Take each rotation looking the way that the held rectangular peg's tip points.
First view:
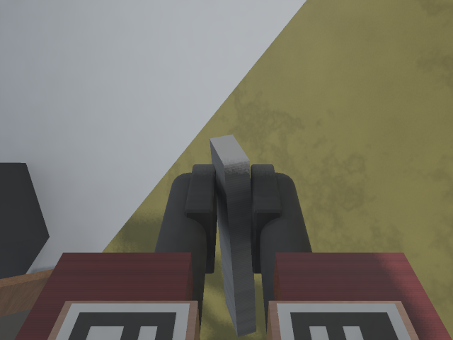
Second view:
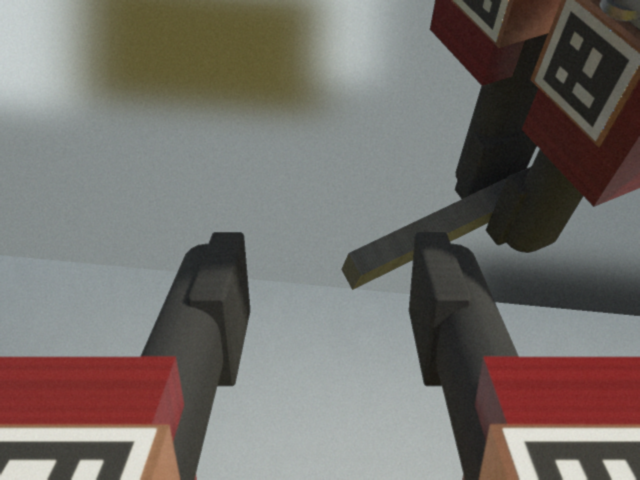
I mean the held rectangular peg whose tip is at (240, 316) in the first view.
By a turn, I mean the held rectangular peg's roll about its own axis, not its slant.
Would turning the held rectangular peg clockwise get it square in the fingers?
Yes
